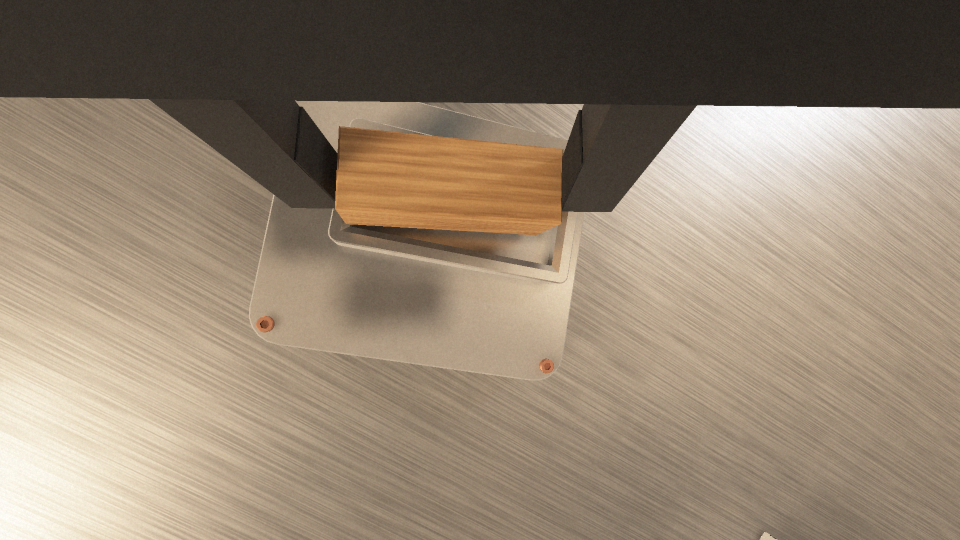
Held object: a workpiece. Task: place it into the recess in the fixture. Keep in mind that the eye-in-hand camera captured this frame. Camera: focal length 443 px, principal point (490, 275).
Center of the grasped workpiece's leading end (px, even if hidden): (446, 197)
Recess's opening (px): (463, 203)
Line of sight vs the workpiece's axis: 14°
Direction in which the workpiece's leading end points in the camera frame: [-0.20, 0.05, 0.98]
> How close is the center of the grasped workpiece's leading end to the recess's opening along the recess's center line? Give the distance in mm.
Can't tell exactly when looking along the axis: about 0 to 9 mm. A side view would help.
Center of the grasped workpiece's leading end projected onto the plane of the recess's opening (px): (445, 198)
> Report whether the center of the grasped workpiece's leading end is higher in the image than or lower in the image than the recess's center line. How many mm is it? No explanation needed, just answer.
Higher, 1.3 mm
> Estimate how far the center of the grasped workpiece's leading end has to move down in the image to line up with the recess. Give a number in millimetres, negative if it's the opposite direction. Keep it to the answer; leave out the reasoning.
1.3
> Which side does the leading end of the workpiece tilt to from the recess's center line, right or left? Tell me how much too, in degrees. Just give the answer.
0°
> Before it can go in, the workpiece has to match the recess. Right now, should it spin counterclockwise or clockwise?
clockwise
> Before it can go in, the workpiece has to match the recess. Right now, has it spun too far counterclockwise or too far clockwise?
counterclockwise
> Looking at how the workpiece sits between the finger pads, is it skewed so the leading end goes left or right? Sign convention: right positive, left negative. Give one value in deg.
-12
